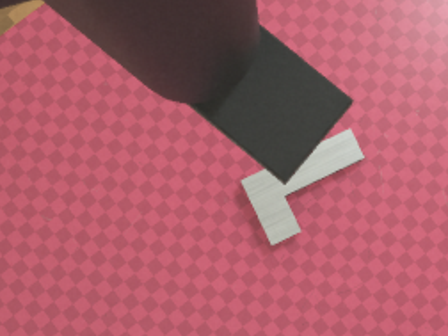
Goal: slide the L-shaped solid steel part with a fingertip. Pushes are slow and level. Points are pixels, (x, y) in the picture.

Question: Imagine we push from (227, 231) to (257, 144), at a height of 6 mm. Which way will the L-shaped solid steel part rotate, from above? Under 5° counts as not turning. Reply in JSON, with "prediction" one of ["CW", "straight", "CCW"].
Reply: {"prediction": "CW"}
